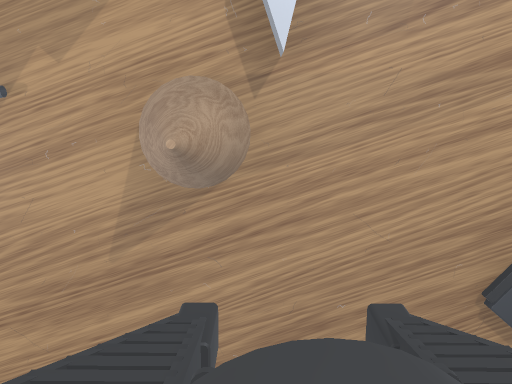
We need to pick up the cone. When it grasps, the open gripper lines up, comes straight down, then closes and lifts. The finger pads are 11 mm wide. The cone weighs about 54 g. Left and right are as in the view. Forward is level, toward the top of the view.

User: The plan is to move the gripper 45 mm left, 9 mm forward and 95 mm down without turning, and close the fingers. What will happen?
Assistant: The fingers miss it, and close on air.
